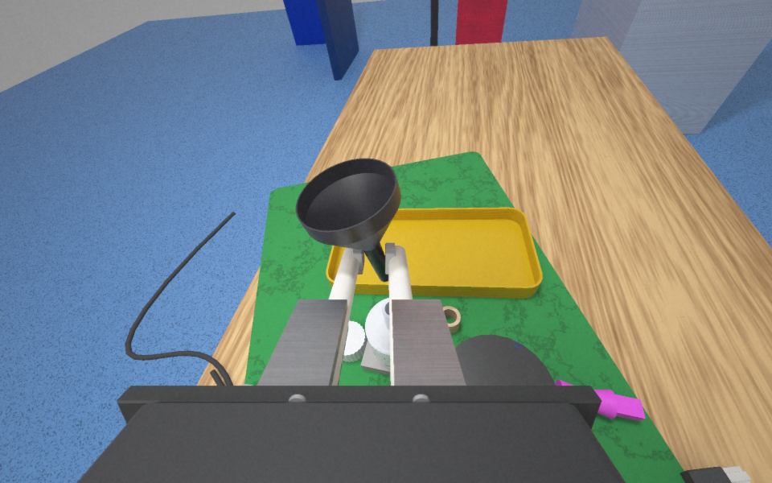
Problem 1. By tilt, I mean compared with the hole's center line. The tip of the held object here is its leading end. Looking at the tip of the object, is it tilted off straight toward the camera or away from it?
Toward
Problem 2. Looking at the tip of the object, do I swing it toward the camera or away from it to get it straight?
Away
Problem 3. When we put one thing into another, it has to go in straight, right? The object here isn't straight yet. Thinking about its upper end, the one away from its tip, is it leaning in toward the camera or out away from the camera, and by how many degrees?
Out away from the camera, 2 degrees.
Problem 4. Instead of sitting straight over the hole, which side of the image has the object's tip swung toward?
Right
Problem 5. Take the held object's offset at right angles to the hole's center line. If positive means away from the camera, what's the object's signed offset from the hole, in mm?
-5 mm
